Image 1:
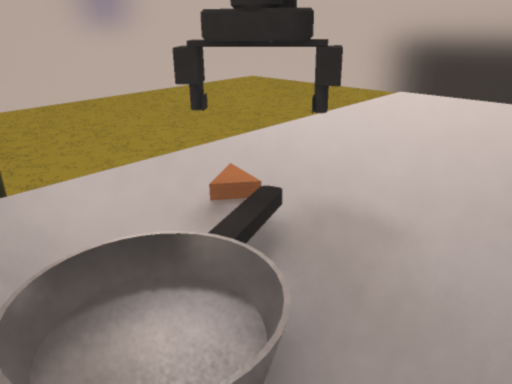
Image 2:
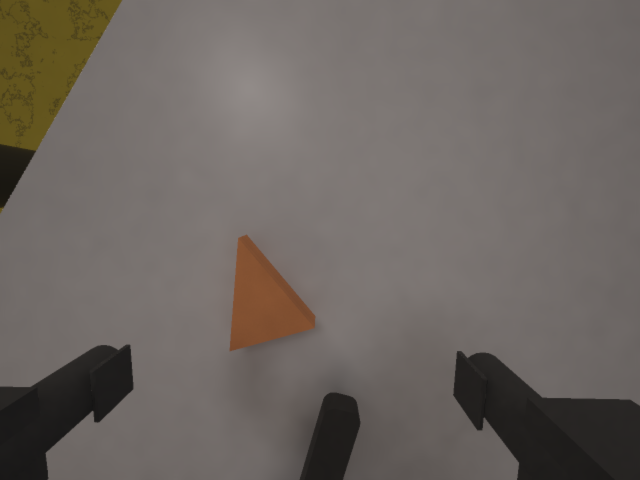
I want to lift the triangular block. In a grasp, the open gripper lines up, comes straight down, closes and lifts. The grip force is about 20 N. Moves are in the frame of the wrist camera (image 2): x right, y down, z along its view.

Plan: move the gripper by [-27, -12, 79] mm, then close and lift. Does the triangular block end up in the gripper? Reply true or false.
true

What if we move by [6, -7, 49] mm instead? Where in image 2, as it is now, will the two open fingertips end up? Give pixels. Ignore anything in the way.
[209, 309] and [420, 313]

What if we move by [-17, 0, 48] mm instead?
[163, 323] and [375, 327]

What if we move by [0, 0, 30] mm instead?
[178, 335] and [421, 340]

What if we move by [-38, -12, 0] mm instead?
[22, 330] and [343, 336]
